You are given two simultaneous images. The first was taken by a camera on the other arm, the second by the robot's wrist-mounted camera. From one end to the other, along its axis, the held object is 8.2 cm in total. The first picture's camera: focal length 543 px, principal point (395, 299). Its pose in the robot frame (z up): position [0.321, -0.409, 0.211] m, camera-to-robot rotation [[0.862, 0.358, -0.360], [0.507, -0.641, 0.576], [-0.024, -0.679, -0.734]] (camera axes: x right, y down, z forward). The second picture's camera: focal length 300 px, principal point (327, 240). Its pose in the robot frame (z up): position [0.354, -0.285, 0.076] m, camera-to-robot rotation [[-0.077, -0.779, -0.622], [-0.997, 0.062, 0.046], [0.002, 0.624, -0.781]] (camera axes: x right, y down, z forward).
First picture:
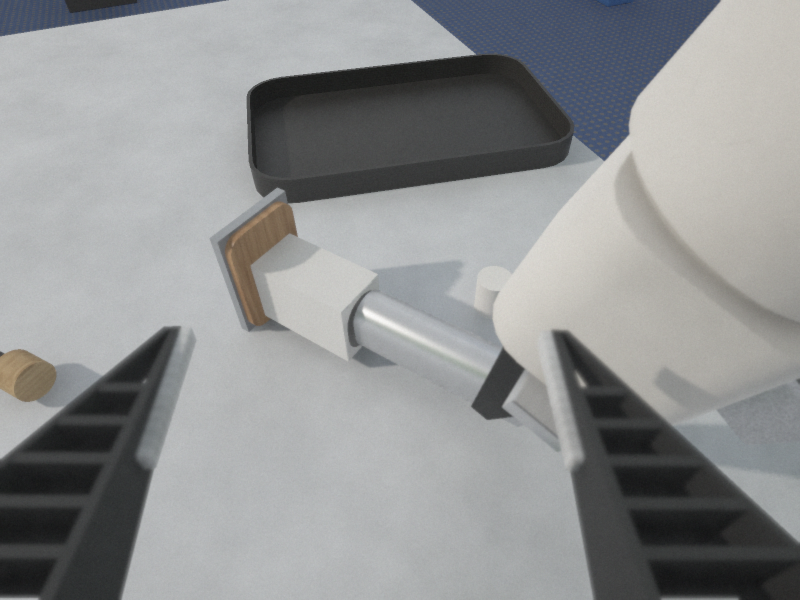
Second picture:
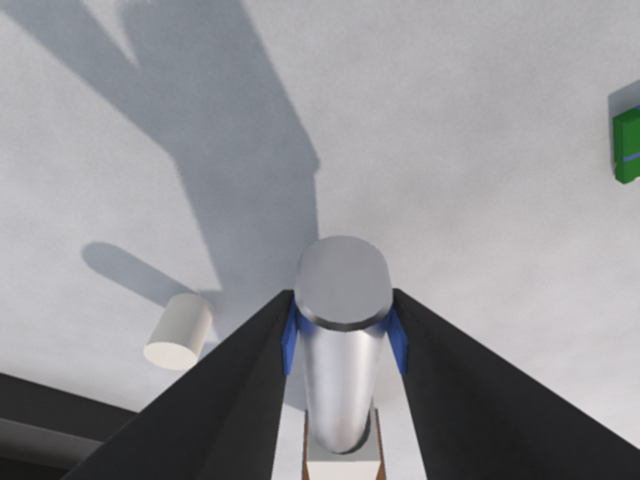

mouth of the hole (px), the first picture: (363, 319)
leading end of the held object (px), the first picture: (367, 316)
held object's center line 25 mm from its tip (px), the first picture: (412, 338)
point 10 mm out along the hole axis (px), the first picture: (381, 328)
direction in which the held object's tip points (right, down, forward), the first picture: [-0.82, -0.38, 0.43]
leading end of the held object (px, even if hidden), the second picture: (336, 411)
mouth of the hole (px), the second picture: (341, 410)
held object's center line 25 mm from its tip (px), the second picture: (338, 383)
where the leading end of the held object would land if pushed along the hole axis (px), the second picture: (336, 411)
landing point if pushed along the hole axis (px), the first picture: (365, 315)
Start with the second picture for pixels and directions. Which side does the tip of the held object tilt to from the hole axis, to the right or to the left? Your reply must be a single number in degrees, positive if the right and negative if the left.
-1
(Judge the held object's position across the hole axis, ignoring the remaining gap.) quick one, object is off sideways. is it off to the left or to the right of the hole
to the left
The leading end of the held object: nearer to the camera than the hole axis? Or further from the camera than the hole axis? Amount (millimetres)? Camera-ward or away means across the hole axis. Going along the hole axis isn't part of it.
0 mm
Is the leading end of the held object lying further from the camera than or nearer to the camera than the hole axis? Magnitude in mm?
0 mm
